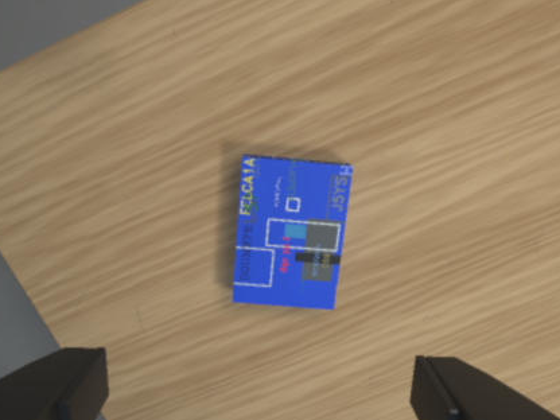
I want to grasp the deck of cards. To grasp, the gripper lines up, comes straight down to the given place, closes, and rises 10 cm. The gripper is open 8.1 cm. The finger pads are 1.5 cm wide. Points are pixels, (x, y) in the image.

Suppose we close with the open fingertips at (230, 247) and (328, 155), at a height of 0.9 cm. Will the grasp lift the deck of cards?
No.
